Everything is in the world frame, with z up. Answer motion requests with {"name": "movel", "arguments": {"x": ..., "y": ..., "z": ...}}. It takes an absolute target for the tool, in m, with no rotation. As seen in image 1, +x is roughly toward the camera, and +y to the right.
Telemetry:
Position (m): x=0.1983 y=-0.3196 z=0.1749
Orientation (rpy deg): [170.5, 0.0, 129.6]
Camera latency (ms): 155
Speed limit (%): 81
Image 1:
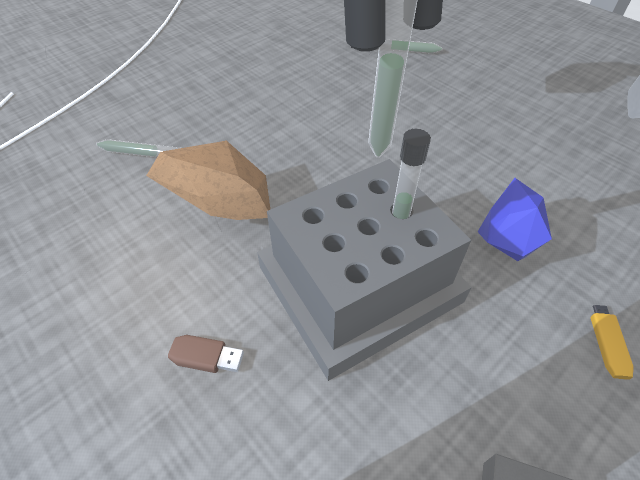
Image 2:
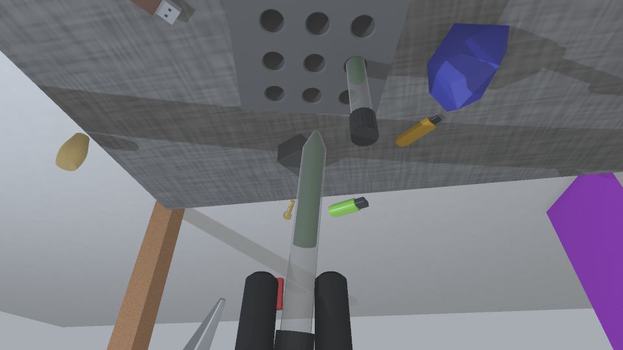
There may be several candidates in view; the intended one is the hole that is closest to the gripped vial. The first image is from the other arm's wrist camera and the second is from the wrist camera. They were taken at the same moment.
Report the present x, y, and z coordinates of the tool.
x=0.1983 y=-0.3196 z=0.1749

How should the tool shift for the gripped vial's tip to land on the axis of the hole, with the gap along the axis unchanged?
{"name": "movel", "arguments": {"x": 0.1987, "y": -0.3197, "z": 0.1749}}
